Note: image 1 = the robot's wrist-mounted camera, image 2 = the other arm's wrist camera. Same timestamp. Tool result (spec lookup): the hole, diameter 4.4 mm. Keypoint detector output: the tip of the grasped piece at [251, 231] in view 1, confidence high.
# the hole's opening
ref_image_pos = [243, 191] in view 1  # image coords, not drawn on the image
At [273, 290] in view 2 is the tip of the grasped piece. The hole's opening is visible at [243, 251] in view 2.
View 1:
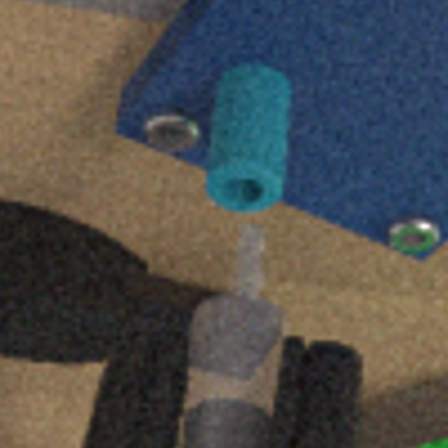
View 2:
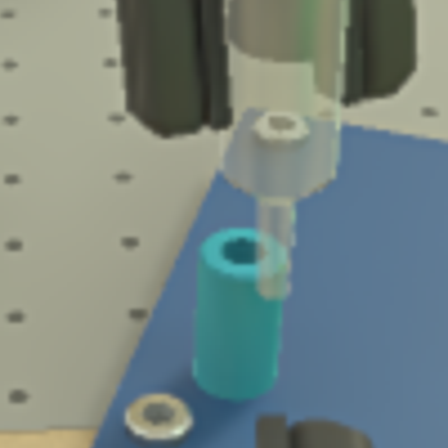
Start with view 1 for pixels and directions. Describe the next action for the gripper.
Tilt the grasped piece's tail end 3.8° further from the camera, pivoting on its tip. Shift the grasped piece 1 mm to the left and 7 mm nearer to the camera. Then guide it straight in.
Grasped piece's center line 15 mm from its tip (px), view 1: [239, 338]
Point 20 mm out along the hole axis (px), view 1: [227, 347]
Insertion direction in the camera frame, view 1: [-0.01, -0.85, 0.53]
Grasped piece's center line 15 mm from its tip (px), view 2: [279, 148]
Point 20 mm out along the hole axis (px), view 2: [255, 67]
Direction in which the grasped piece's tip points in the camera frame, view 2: [0.00, 0.78, 0.63]
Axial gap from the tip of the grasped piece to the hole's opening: 0 mm
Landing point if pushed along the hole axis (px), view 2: [272, 292]
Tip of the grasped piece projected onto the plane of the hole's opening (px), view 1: [251, 229]
